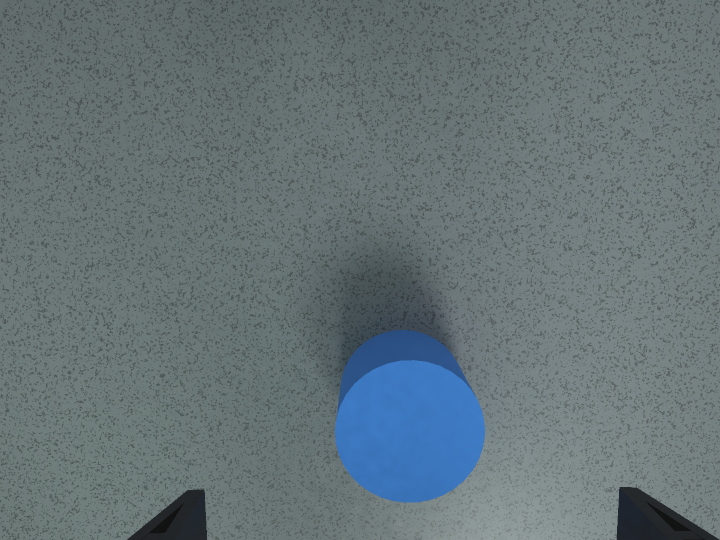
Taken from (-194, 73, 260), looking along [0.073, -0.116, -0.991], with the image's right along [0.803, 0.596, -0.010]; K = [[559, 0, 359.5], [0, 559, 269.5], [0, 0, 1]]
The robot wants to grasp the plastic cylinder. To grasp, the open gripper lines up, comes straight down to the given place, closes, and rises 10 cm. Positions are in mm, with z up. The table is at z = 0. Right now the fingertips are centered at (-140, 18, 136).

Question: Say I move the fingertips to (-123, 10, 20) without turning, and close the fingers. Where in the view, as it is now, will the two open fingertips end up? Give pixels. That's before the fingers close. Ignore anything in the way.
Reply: (298, 403) and (517, 401)

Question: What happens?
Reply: It's held firmly, and lifts cleanly.

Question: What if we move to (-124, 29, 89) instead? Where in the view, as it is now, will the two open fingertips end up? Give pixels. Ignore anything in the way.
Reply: (307, 437) and (614, 435)
